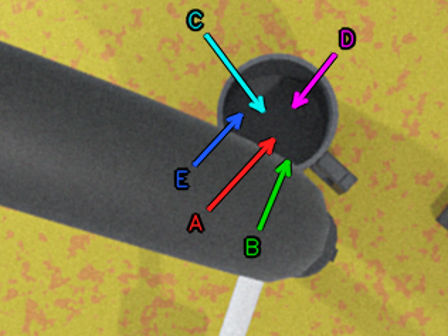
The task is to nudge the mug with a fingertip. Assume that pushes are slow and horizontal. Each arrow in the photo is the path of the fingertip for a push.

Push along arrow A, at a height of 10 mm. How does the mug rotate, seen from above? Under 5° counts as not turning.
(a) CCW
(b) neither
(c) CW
b
